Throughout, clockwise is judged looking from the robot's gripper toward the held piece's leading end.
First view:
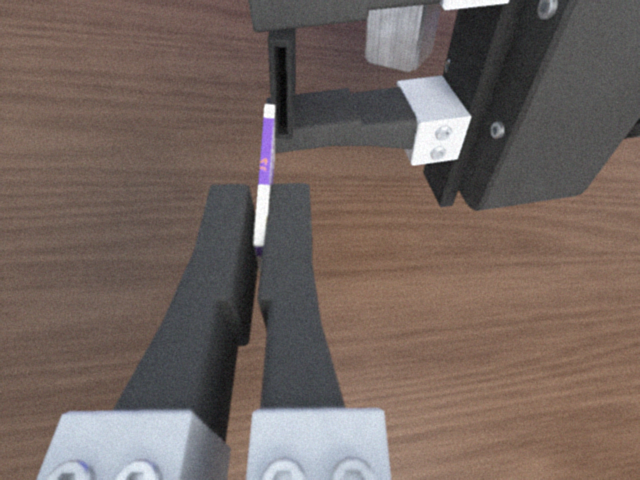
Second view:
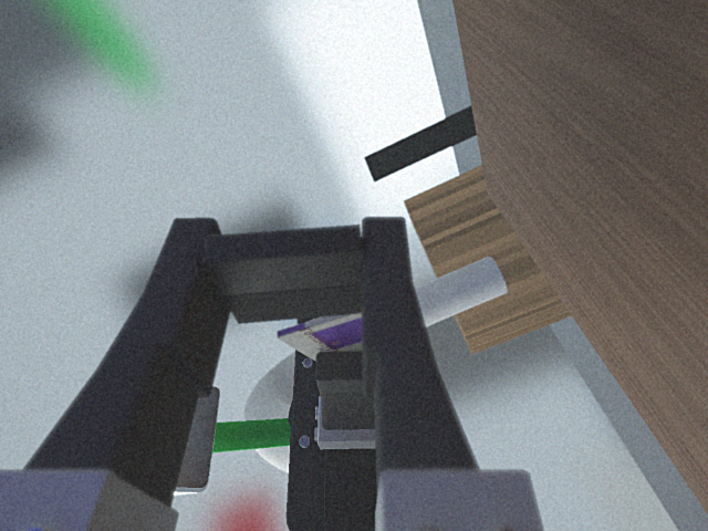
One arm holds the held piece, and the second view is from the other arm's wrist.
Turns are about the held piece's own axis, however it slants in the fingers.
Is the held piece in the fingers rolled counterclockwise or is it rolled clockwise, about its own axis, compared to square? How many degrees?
clockwise, 8°
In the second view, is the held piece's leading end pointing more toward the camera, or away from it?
toward
